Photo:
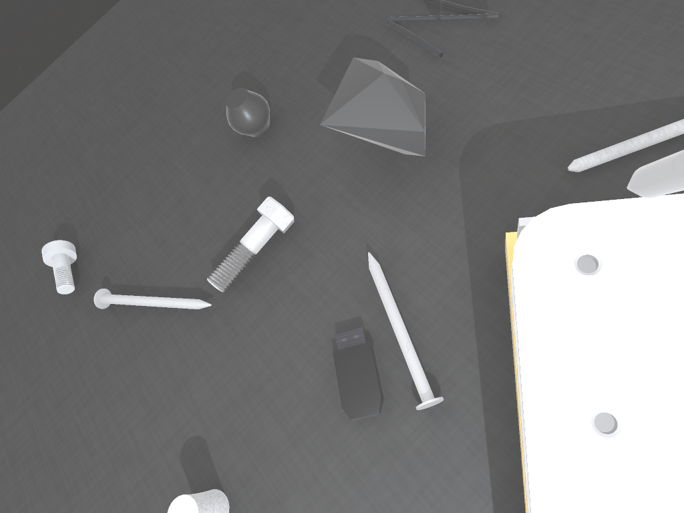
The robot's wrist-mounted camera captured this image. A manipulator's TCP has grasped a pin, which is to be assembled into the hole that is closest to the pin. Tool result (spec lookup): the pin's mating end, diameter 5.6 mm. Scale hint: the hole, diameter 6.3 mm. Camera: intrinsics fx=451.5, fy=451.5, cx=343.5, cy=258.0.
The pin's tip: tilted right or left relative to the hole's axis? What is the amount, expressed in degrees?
left, 5 degrees
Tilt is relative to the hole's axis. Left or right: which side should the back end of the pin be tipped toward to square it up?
Left
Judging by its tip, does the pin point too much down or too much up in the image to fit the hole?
up
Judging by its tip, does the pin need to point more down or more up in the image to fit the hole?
down
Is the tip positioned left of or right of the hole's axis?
left
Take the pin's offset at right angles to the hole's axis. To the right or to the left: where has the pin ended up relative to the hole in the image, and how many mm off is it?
To the left, 4 mm
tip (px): (629, 187)
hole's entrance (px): (588, 263)
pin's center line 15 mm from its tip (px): (668, 175)
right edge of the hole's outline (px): (599, 262)
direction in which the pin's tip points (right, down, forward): [0.22, -0.03, 0.98]
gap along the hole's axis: 70 mm
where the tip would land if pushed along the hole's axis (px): (573, 263)
